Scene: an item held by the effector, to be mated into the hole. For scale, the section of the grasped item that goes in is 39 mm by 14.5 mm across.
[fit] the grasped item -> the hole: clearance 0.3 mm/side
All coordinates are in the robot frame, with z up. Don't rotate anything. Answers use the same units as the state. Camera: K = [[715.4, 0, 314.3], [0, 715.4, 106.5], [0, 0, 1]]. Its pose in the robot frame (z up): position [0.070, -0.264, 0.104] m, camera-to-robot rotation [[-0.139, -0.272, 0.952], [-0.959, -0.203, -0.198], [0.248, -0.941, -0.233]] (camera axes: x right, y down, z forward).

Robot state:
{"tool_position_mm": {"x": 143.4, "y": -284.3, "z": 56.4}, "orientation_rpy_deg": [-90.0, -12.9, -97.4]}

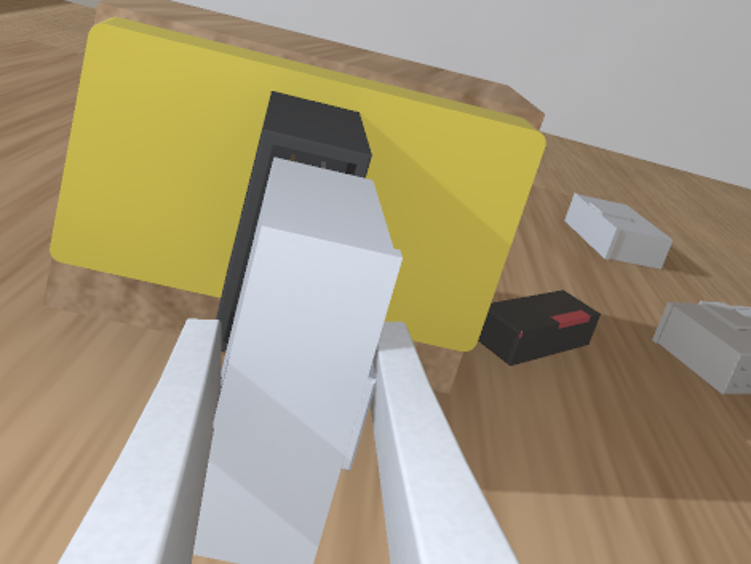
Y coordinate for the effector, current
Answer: -284.3 mm
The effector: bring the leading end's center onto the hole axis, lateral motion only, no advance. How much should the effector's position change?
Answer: {"x": 0.0, "y": -0.3, "z": -5.5}
